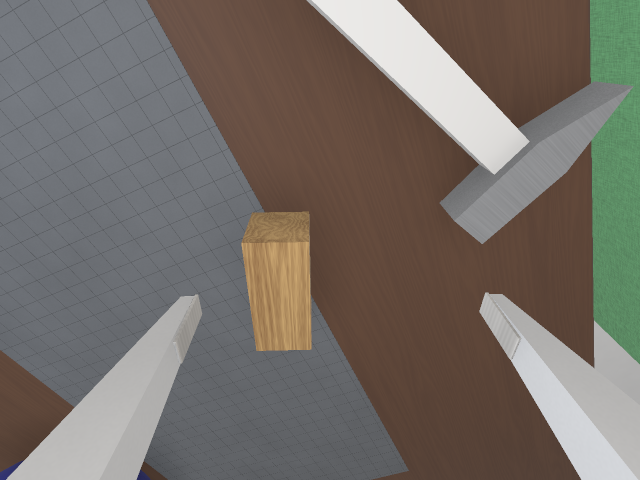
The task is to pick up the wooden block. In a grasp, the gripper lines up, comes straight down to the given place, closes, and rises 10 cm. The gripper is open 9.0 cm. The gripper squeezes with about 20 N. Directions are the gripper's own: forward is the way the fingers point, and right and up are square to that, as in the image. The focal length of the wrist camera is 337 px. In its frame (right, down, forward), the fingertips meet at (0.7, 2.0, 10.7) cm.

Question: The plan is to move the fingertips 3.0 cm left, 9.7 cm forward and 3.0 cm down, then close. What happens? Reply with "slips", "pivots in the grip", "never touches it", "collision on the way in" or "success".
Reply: success
